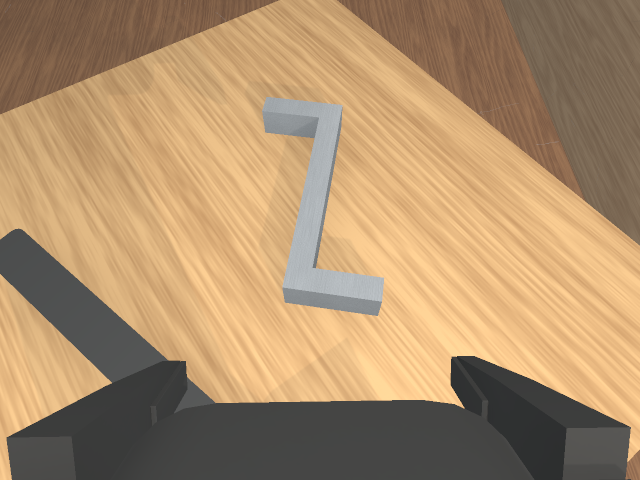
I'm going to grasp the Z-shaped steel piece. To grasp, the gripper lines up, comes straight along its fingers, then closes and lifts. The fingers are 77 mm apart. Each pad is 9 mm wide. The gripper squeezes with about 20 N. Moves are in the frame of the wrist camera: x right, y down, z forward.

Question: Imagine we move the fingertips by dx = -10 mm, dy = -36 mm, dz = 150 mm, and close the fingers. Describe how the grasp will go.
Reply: The fingers miss it, and close on air.

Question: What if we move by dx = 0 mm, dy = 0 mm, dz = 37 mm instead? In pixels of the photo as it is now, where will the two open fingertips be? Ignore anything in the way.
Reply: (215, 345) and (422, 342)

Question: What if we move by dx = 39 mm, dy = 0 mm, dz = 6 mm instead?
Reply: (321, 369) and (573, 365)

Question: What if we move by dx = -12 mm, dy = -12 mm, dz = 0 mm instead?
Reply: (146, 334) and (409, 330)

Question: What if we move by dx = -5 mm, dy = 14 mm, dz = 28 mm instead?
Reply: (196, 392) and (414, 389)

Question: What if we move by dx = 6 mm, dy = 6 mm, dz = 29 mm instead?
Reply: (228, 367) and (444, 364)

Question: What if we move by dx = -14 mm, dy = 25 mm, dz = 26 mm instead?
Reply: (167, 425) and (388, 421)
